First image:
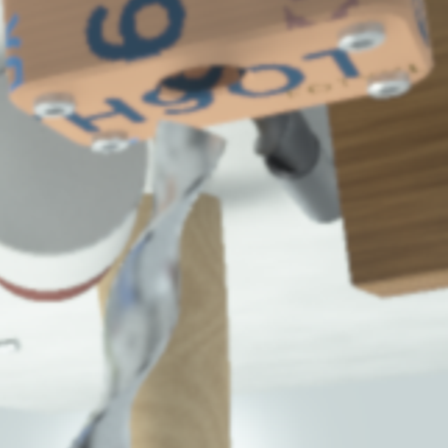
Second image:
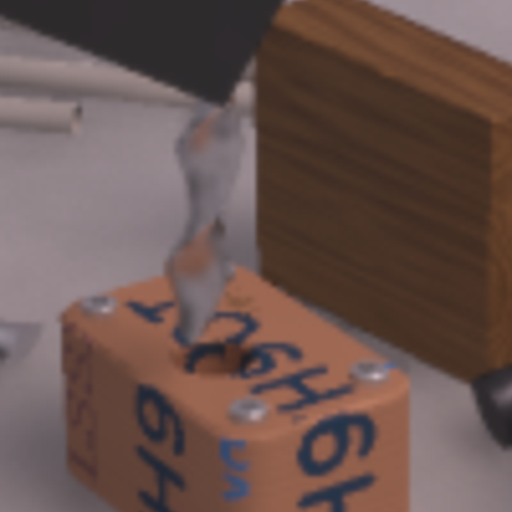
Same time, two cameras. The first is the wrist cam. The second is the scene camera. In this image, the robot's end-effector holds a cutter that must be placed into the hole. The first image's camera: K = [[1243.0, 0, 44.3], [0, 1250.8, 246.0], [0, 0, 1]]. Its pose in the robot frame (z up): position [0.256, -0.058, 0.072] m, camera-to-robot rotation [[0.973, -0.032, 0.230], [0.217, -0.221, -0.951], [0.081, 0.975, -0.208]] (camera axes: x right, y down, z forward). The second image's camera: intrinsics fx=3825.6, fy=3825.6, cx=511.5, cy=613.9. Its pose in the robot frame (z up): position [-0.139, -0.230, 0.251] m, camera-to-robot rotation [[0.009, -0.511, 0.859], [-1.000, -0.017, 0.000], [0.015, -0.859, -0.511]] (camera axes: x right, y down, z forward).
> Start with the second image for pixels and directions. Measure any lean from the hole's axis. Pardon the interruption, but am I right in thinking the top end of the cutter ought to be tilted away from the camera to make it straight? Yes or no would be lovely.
Yes
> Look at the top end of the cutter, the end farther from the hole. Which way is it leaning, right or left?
Right
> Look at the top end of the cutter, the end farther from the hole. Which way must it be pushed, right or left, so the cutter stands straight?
Left
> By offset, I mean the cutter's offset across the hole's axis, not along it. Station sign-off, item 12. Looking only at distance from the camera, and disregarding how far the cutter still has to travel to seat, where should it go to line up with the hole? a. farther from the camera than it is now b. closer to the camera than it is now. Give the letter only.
a
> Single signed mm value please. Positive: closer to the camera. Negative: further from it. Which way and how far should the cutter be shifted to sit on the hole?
-2.8
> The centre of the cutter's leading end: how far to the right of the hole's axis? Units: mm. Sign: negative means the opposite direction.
-2.9
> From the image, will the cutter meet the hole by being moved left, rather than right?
No
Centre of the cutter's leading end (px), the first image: (192, 130)
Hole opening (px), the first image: (203, 82)
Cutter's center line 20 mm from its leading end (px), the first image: (145, 296)
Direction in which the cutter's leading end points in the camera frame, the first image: [0.28, -0.95, 0.15]
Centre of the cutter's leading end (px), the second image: (190, 318)
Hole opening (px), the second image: (213, 355)
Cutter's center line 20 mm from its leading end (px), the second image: (201, 210)
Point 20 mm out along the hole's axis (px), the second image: (209, 216)
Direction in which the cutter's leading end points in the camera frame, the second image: [-0.14, 0.62, 0.77]
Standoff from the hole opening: 6.8 mm
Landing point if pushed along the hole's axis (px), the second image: (191, 365)
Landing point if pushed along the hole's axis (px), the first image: (186, 74)
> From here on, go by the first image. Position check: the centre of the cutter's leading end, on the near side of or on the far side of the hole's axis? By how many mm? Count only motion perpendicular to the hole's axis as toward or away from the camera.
3.6 mm to the near side
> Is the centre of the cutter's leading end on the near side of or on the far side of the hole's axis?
Near side
